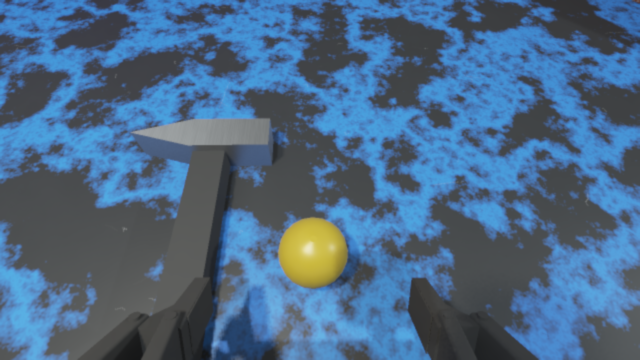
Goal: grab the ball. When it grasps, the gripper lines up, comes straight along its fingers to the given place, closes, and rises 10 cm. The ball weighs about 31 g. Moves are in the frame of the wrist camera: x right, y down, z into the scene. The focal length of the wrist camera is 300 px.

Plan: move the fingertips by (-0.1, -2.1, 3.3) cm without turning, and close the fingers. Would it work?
Yes

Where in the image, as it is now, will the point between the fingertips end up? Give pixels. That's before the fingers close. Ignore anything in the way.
(311, 243)
